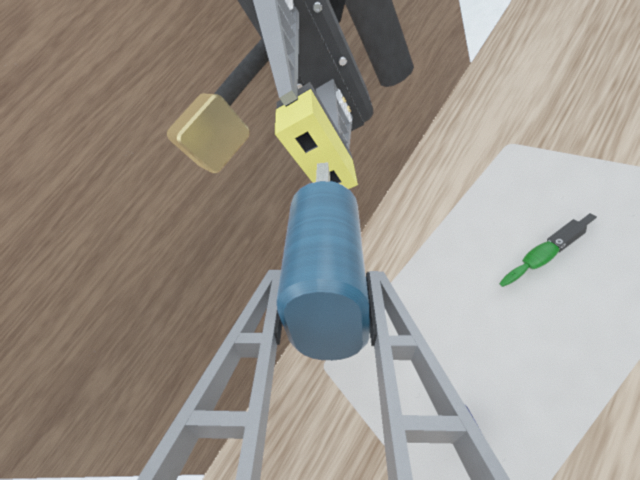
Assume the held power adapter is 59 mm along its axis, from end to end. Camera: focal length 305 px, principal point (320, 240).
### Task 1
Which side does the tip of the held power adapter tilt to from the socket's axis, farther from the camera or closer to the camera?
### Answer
farther
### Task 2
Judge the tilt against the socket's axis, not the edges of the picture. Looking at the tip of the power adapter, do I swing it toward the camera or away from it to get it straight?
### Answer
Toward
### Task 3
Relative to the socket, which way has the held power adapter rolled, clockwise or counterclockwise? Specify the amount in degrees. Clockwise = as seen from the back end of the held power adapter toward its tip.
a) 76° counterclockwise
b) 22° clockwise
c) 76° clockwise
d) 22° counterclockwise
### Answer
b
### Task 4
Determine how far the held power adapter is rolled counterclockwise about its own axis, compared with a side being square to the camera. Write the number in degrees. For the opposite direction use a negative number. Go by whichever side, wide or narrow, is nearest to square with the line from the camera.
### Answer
7
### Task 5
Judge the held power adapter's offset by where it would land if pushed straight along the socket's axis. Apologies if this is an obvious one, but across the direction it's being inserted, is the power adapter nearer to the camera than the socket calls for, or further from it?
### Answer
further
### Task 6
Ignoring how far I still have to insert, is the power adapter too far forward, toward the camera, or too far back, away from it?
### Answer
It's too far back.
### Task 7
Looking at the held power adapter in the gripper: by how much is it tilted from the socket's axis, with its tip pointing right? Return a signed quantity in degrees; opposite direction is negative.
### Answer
4
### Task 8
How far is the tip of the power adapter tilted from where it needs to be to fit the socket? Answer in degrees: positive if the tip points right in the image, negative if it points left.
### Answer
+4°
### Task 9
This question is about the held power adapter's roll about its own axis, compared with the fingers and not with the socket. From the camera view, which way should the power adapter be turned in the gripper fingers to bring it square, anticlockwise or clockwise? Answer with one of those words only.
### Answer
clockwise
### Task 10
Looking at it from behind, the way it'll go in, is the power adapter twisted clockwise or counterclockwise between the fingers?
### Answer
counterclockwise
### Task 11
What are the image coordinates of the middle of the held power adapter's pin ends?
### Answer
(326, 194)
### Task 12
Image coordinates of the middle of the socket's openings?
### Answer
(320, 161)
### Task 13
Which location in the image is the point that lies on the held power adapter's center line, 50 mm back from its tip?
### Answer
(326, 301)
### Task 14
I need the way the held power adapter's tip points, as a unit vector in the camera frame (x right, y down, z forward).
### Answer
[0.02, -0.69, 0.73]
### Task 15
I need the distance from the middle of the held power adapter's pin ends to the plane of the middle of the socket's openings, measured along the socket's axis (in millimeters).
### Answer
18.2 mm
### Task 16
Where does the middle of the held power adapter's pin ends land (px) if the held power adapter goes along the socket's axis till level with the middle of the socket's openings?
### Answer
(323, 164)
